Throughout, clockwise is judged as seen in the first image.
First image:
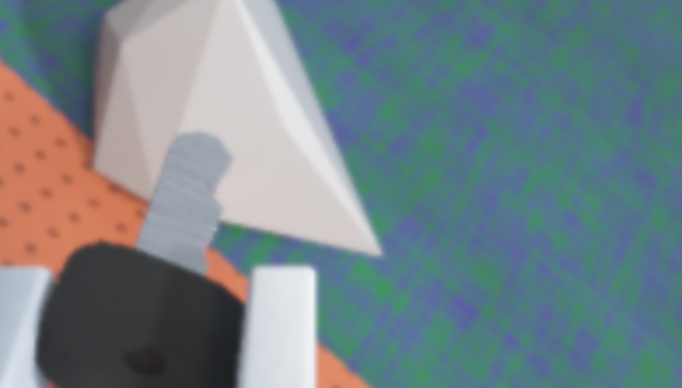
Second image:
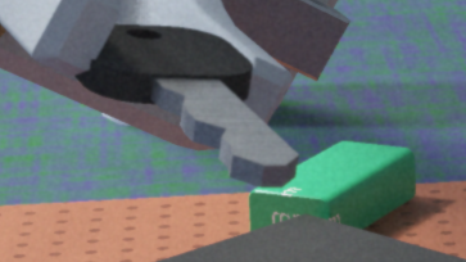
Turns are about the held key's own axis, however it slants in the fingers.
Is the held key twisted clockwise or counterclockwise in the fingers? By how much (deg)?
clockwise, 23°
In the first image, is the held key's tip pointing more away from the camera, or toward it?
away
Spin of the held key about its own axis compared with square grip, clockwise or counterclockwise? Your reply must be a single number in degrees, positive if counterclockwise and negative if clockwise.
-23
